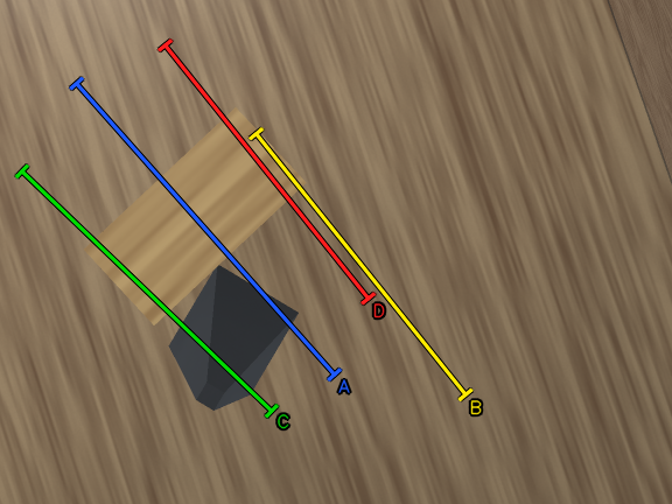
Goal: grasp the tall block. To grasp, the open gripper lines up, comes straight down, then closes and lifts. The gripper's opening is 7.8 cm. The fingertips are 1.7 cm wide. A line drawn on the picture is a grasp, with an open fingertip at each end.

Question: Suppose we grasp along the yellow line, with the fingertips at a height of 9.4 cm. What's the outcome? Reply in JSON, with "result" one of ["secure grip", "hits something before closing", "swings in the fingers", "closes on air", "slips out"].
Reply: {"result": "hits something before closing"}
